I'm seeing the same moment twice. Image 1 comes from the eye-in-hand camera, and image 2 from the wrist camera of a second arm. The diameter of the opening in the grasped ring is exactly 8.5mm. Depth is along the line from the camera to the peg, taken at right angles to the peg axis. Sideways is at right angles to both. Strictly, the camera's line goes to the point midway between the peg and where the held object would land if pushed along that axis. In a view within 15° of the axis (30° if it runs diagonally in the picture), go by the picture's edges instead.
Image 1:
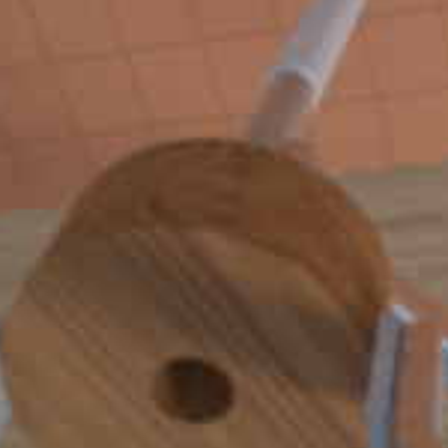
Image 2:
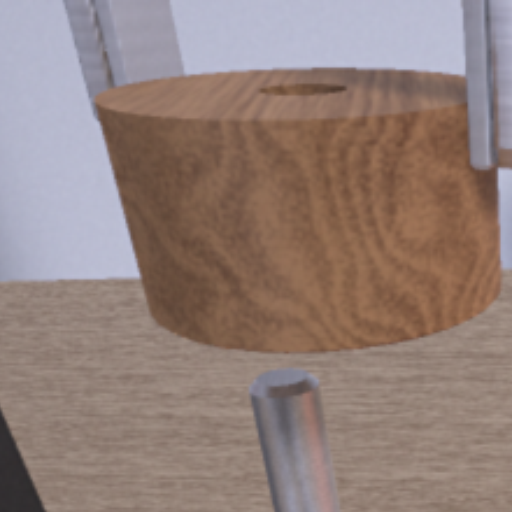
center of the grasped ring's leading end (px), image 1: [229, 287]
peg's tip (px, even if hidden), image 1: [198, 268]
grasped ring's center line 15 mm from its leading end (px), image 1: [202, 363]
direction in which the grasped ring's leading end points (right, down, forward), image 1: [-0.01, -0.56, 0.83]
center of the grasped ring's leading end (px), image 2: [331, 290]
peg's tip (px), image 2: [282, 376]
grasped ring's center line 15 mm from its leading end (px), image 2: [310, 142]
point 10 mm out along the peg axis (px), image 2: [266, 289]
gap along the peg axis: 9.7 mm
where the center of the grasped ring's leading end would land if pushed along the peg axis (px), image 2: [344, 374]
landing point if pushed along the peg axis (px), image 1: [247, 248]

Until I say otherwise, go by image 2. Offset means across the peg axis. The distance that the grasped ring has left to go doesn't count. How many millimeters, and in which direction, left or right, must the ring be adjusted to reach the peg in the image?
6.9 mm, left

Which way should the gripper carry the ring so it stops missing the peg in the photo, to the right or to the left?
It should carry it to the left.

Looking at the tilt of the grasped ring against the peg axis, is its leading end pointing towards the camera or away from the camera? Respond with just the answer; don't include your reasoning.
away

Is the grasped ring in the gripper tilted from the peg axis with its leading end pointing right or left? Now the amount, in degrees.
0 deg

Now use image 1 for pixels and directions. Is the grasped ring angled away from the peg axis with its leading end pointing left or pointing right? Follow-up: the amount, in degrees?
left, 3 deg

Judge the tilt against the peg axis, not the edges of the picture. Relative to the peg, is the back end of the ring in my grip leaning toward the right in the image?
Yes

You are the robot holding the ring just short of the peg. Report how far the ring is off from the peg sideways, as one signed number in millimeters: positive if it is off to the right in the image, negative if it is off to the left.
+4.1 mm

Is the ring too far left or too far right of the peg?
right

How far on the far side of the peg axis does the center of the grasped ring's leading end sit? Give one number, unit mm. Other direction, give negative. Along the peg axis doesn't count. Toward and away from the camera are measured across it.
-5.7

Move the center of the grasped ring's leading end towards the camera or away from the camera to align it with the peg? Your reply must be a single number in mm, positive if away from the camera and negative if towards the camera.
5.7
